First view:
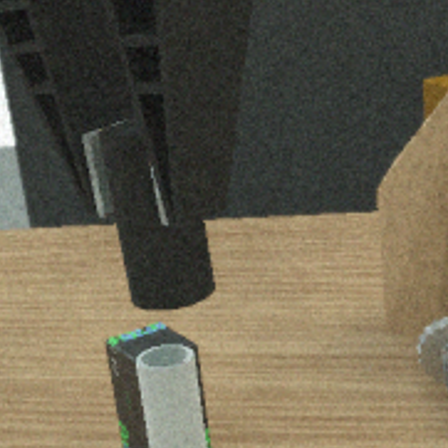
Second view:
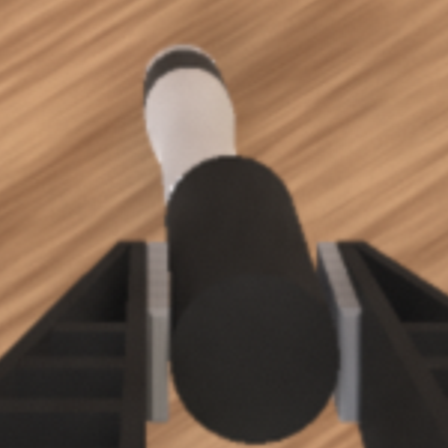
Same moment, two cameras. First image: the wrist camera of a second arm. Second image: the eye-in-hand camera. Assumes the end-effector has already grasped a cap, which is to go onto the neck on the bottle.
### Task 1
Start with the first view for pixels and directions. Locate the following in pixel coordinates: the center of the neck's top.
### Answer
(164, 356)
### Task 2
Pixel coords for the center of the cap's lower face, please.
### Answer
(173, 294)
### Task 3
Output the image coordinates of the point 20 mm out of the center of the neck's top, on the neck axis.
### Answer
(149, 254)
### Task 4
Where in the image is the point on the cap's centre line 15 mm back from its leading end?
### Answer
(159, 216)
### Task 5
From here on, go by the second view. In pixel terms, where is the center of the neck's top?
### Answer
(208, 208)
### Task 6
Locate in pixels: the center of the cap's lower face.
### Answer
(230, 219)
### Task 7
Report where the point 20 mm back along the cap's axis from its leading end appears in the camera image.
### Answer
(244, 299)
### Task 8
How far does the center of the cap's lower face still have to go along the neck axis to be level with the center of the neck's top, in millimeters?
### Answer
11.6 mm
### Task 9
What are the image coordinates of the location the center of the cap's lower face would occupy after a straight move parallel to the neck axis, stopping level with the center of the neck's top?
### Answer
(221, 185)
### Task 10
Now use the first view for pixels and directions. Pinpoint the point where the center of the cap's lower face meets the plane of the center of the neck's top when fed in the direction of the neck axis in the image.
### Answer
(181, 352)
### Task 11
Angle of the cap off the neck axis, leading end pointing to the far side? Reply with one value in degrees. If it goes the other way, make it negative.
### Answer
0
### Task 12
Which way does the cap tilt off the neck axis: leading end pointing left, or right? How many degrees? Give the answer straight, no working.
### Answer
2° right
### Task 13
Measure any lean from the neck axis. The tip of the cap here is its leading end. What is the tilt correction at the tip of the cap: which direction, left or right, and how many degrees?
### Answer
Left, 2°
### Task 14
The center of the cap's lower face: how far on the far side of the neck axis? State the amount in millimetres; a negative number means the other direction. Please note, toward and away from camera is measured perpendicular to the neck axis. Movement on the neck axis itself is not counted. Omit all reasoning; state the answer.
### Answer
+0.5
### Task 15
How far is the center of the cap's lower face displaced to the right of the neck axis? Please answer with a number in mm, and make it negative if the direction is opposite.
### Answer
+3.2
